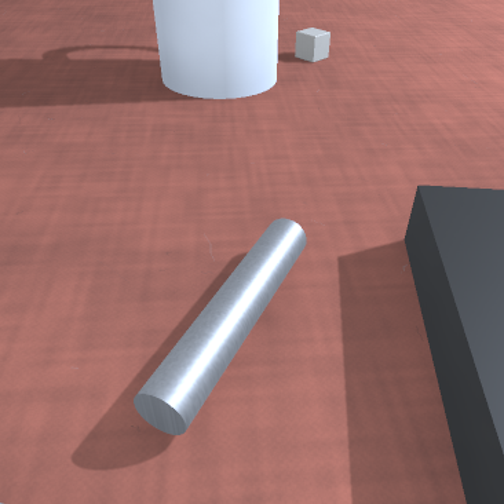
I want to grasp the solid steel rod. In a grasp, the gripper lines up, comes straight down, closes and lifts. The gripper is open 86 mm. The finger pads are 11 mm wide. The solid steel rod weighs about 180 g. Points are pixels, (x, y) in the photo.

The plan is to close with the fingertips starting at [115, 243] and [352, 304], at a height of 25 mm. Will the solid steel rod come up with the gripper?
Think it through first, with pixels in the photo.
Way in: clear.
Between the pads: nothing. They close 7 mm short of it.
Answer: No.
